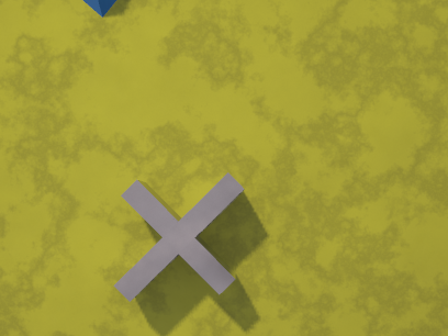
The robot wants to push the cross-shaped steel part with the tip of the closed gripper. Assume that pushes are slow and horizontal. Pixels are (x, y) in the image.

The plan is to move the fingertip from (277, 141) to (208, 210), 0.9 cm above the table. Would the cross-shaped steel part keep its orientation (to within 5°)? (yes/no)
yes
